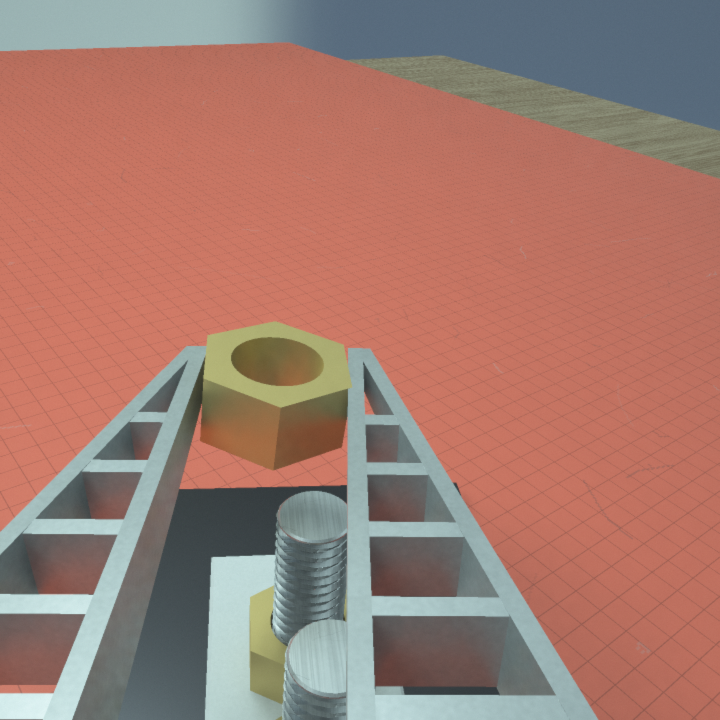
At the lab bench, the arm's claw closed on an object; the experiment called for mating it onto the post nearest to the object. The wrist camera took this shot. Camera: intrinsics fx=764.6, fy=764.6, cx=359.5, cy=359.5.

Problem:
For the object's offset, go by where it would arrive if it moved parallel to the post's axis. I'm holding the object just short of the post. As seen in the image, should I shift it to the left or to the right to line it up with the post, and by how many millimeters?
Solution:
To the right, 10 mm
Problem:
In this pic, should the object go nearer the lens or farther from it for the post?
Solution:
Nearer
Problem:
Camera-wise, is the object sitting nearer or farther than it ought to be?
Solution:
farther
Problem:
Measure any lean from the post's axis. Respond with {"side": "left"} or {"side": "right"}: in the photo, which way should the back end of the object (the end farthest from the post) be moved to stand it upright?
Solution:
{"side": "left"}
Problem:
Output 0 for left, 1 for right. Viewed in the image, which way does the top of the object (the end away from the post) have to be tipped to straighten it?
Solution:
0
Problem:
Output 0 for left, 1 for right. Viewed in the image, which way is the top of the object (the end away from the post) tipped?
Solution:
1
